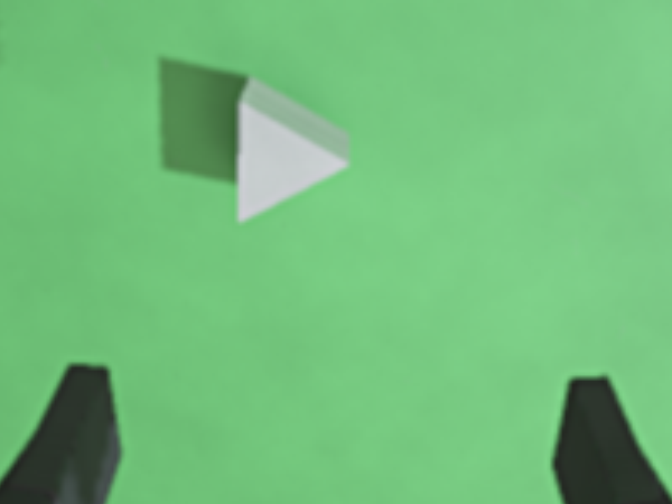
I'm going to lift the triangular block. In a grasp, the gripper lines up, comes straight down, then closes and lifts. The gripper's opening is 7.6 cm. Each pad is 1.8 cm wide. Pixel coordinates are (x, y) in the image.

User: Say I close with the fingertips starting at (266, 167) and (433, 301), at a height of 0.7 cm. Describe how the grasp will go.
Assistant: A finger hits the triangular block on the way in.
